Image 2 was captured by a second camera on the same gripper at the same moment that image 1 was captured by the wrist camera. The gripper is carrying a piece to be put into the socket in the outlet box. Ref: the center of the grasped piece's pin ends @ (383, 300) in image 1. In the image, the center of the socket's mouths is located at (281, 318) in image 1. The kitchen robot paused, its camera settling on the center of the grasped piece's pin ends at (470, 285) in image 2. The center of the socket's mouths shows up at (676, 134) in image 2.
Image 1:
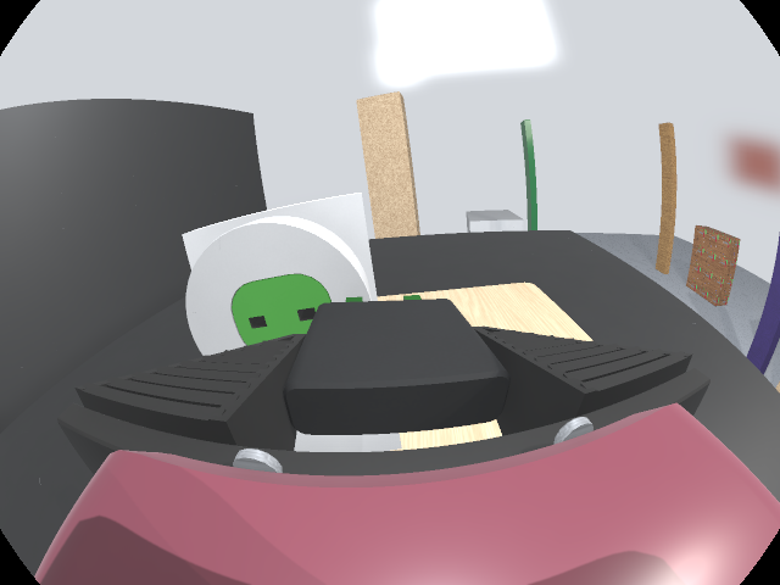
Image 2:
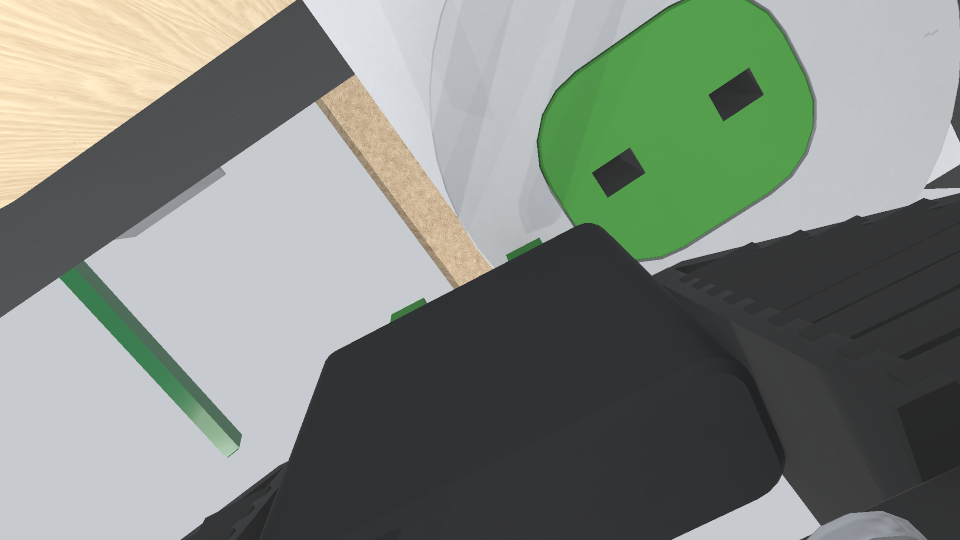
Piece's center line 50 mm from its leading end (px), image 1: (395, 374)
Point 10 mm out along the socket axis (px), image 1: (276, 330)
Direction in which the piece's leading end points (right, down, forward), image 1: [-0.08, -0.31, 0.95]
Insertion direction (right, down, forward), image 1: [-0.12, -0.35, 0.93]
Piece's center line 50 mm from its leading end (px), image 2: (496, 453)
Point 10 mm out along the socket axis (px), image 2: (696, 140)
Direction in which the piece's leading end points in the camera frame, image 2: [-0.08, -0.31, 0.95]
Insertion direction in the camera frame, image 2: [-0.01, -0.29, 0.96]
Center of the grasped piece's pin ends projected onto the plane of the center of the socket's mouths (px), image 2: (470, 281)
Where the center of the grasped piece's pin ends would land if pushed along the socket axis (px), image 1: (382, 298)
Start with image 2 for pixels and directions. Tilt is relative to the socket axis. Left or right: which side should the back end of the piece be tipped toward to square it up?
Left
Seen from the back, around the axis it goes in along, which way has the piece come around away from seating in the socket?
Clockwise
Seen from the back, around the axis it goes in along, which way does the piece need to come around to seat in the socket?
Counterclockwise
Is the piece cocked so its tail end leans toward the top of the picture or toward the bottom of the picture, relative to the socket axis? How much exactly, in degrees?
Down, 1°
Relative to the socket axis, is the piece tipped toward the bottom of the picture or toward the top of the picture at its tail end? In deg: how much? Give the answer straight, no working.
Down, 1°
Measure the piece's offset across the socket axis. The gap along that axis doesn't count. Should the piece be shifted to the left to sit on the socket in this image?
No
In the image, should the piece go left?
No
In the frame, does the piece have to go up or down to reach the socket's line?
It has to go up in the frame.
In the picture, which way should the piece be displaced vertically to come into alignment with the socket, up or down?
Up
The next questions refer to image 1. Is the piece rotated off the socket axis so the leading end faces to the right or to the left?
Right
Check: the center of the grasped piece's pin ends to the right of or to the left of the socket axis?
Right
